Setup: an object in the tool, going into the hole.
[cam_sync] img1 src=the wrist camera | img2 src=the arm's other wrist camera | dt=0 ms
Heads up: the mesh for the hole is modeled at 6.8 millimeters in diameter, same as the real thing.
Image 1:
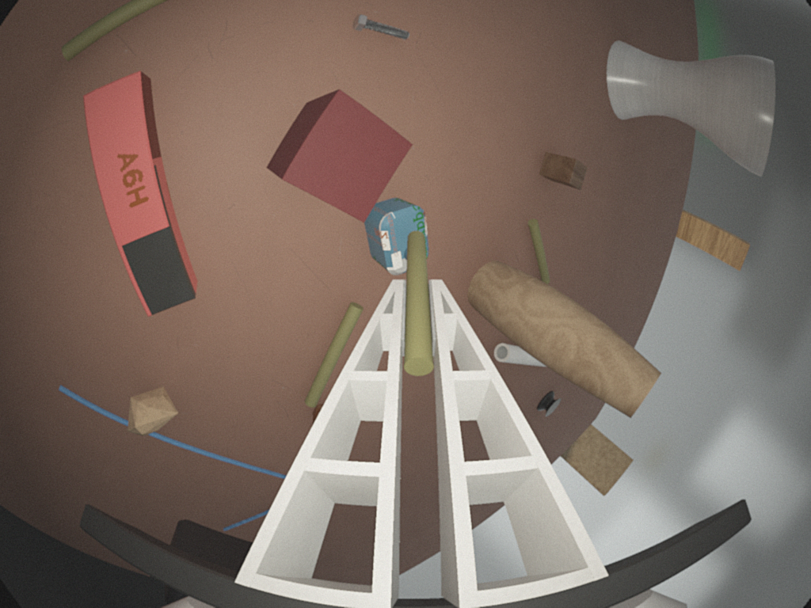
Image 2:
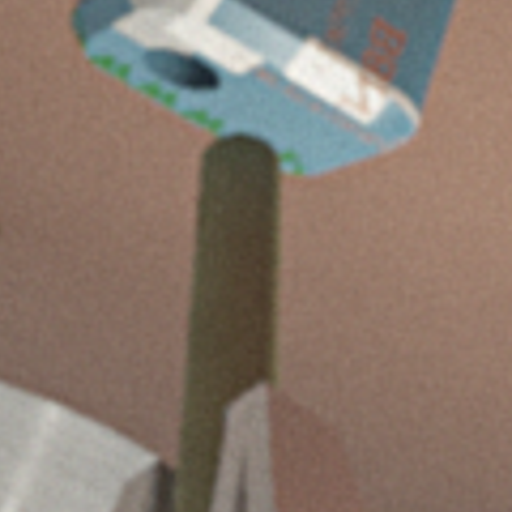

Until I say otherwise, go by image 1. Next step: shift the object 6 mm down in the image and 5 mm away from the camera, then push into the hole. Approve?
Not yet. Tilt the object's back end 24° up in the image and 22° away from the camera, pivoting on its tip. Then make that move, and push it straight in.
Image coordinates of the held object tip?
(416, 238)
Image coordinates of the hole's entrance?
(411, 253)
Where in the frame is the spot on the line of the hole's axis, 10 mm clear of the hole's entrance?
(425, 262)
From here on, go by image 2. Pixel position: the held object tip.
(240, 164)
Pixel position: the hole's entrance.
(181, 69)
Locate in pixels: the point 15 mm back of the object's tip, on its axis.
(235, 291)
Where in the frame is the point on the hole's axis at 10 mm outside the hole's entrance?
(138, 179)
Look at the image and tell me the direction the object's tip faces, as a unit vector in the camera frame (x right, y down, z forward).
[0.00, -0.58, 0.81]
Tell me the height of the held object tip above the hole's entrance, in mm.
4
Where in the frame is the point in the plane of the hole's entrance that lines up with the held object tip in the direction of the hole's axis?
(258, 118)
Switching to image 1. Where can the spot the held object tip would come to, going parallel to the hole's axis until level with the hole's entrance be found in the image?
(410, 234)
